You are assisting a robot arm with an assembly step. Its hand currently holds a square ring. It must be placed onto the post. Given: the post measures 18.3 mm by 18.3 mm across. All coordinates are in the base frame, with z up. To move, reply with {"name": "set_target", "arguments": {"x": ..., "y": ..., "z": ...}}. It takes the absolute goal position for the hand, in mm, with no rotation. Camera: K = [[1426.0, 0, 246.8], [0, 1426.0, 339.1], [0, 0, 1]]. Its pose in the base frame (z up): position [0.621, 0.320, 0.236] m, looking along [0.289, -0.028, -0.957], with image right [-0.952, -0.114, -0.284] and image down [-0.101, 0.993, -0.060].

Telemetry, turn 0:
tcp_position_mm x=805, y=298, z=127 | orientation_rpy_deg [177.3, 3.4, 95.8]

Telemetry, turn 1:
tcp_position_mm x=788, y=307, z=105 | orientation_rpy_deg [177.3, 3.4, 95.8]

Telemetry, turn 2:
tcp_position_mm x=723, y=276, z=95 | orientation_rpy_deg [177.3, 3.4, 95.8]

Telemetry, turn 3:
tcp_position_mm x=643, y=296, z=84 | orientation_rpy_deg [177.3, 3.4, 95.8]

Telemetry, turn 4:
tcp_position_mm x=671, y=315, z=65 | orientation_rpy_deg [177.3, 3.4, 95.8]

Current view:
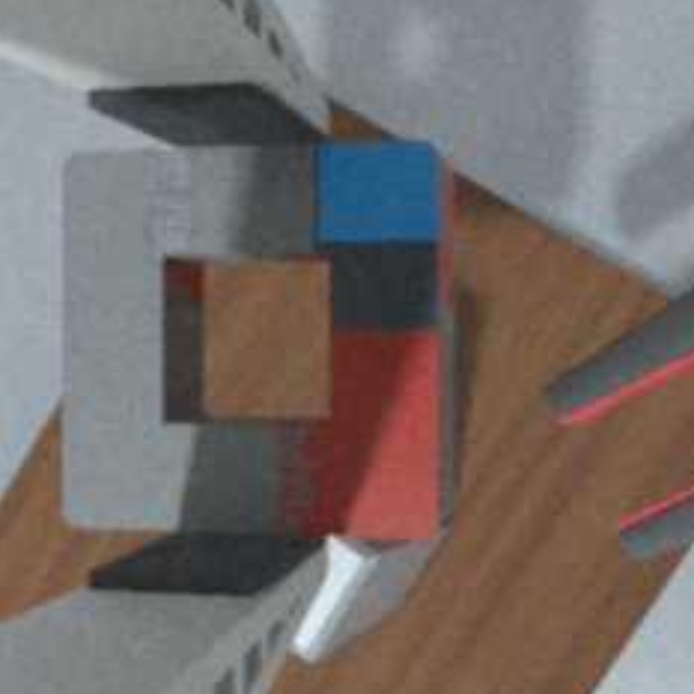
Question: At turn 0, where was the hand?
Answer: x=805, y=298, z=127

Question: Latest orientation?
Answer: [177.3, 3.4, 95.8]

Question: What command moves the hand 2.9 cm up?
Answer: {"name": "set_target", "arguments": {"x": 671, "y": 315, "z": 94}}

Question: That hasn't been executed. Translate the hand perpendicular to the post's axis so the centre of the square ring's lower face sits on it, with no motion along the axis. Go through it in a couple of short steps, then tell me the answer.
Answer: Now at x=671, y=315, z=65
Move by x=-2, y=32, z=0
x: 671 - 2 = 669
y: 315 + 32 = 347
z: 65 + 0 = 65
So: {"name": "set_target", "arguments": {"x": 669, "y": 347, "z": 65}}
